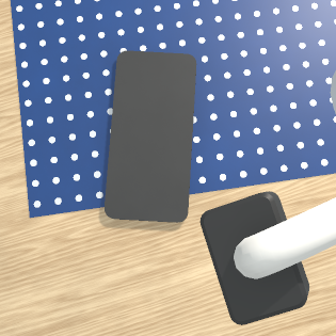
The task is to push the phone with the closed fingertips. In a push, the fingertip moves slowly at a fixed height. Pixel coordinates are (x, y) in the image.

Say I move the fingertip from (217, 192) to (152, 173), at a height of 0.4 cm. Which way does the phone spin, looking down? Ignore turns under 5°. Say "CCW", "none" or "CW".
CW
